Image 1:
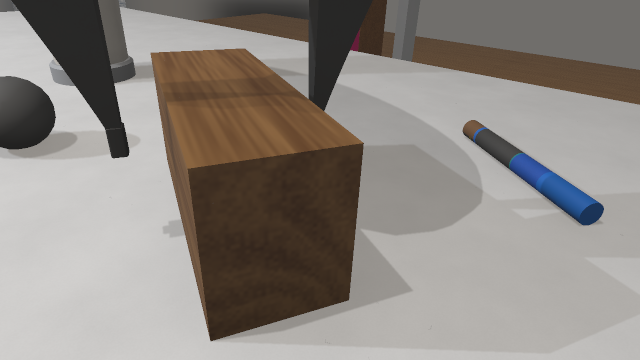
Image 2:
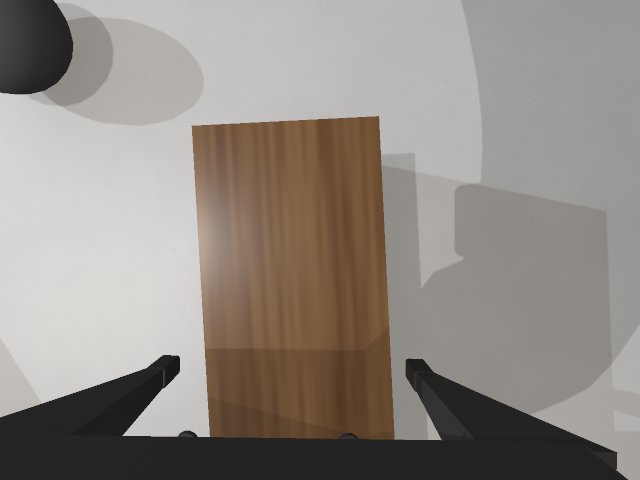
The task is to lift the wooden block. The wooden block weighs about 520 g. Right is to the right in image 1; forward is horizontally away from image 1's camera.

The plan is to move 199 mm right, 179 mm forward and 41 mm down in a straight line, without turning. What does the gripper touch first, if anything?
The wooden block
